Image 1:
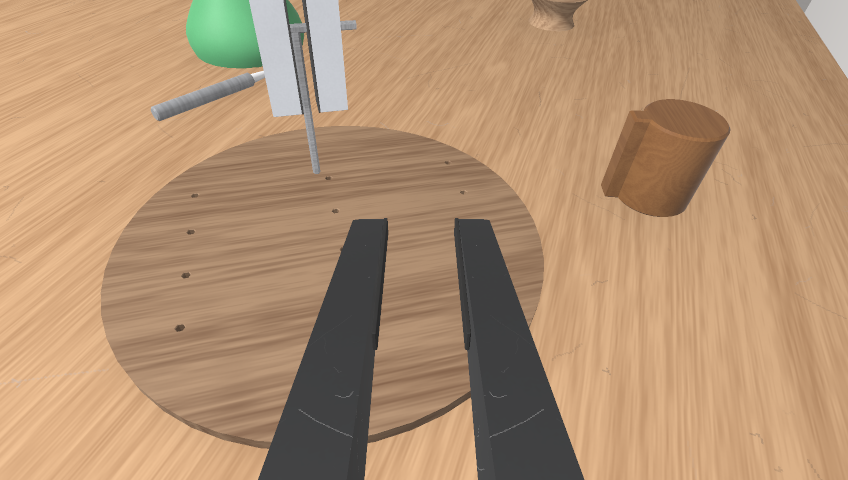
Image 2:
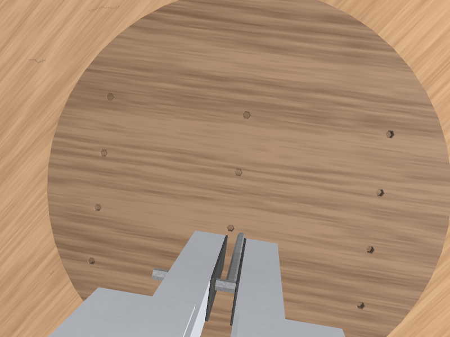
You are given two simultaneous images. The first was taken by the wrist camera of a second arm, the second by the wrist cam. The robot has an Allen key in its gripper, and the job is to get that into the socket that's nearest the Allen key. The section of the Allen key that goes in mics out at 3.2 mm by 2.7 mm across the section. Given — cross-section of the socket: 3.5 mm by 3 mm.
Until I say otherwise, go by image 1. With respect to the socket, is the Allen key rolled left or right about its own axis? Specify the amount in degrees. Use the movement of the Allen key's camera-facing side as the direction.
Hard to tell from this view: somewhere between 24° left and 12° right. A closer look or another angle would help.
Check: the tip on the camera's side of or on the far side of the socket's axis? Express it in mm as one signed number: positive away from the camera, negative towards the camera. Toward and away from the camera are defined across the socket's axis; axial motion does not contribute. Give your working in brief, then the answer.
Image 1: tip at (316, 172), socket at (335, 210)
Image 2: tip at (241, 235), socket at (230, 228)
Let g be the gap along the axis, d the offset away from image 1's camera, and s the offset to the right in image 1
s ≈ -6.1 mm
In image 1 it looks 17.4 mm out along the axis: 0.76 g + 0.65 d + 0.01 s = 17.4
In image 2 it looks 1.3 mm out along the axis: 0.22 g + 0.96 d + 0.17 s = 1.3
Solving: g = 26.0 mm, d = -3.5 mm
Answer: -3.5
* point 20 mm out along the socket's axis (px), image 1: (331, 176)
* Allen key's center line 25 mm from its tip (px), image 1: (308, 120)
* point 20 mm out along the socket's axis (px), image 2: (226, 237)
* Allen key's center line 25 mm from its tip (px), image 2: (237, 251)
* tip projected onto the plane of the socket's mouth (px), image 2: (244, 223)
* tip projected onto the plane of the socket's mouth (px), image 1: (323, 216)
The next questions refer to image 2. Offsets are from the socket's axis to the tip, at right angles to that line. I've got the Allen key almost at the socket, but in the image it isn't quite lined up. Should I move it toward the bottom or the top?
bottom
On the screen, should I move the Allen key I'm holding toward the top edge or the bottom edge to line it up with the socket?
bottom
